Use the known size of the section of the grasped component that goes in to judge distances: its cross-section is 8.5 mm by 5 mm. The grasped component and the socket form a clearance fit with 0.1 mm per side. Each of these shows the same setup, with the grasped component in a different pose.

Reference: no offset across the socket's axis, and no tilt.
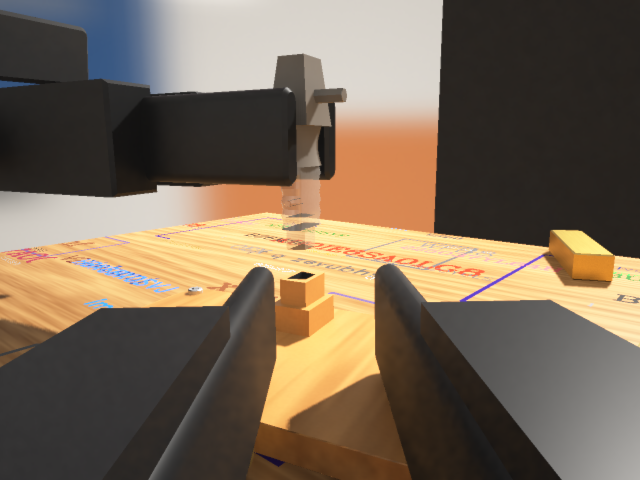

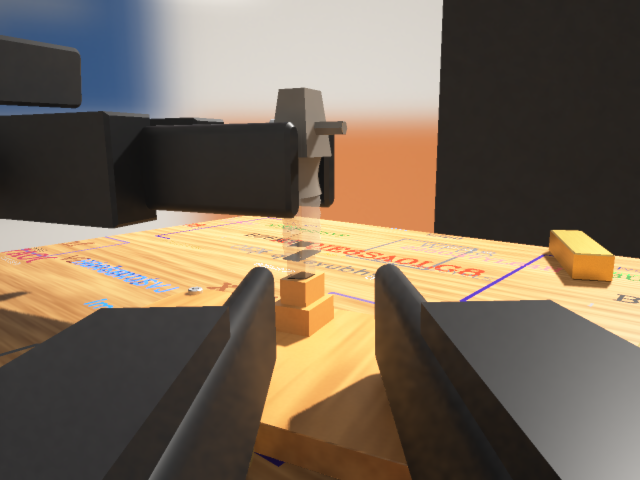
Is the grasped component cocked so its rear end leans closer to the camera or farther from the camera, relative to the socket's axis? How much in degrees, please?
0°
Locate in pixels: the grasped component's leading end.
[302, 275]
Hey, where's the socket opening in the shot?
[302, 275]
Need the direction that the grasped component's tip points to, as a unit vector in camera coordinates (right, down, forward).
[0.01, 0.98, 0.19]
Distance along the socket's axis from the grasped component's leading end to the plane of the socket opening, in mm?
0.2 mm

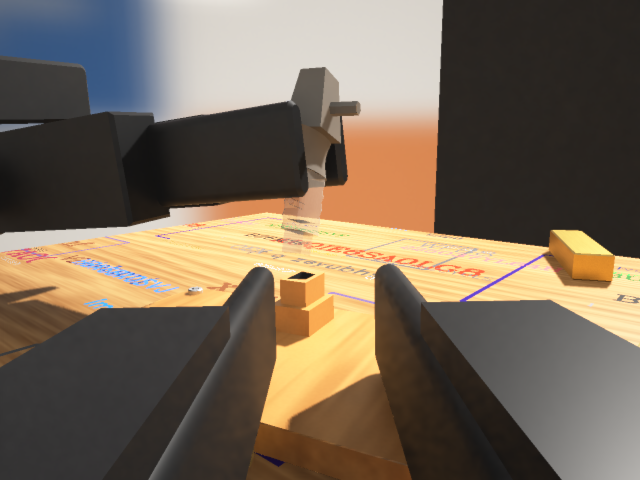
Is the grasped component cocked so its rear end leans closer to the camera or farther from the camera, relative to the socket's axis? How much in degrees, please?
farther, 16°
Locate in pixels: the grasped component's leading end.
[297, 254]
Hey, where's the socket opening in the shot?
[302, 275]
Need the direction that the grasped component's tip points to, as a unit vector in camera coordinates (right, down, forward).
[-0.12, 0.99, -0.08]
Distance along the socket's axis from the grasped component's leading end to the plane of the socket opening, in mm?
7.2 mm
